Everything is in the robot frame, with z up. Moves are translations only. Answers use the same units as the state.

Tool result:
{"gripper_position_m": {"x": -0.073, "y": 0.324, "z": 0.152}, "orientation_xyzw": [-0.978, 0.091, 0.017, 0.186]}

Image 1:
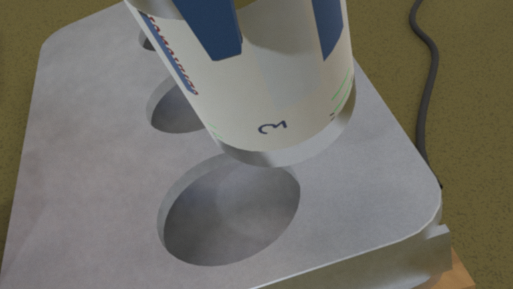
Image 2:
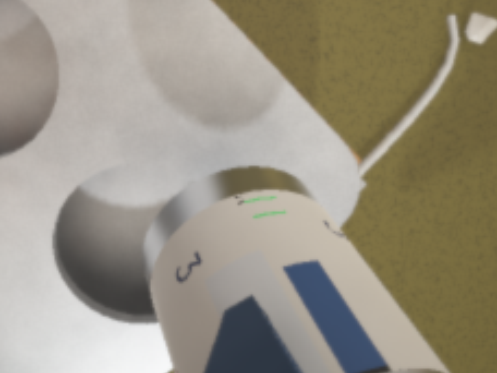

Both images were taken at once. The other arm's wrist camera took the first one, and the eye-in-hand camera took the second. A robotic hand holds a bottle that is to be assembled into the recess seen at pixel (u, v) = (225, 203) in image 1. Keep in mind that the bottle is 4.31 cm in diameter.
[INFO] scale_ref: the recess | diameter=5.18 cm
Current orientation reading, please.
[-0.978, 0.091, 0.017, 0.186]
